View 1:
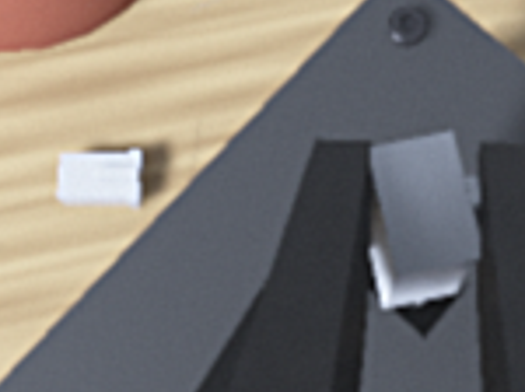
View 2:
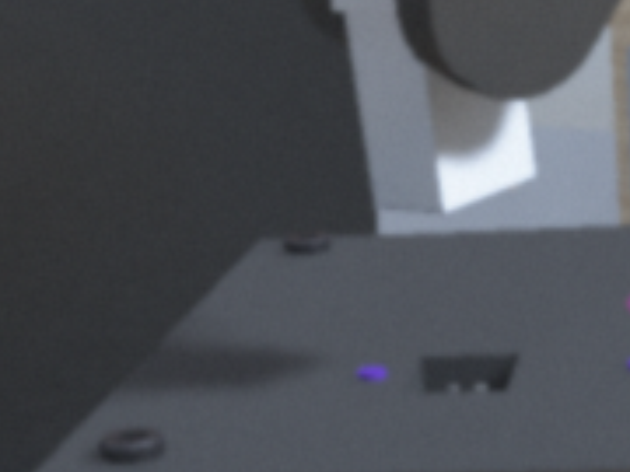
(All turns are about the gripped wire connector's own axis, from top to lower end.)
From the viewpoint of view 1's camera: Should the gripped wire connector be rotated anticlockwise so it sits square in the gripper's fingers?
no
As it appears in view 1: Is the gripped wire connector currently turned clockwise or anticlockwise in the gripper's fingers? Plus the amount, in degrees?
anticlockwise, 15°
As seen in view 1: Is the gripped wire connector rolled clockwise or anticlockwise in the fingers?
anticlockwise
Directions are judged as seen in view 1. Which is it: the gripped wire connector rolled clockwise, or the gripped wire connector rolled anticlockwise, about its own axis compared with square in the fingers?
anticlockwise
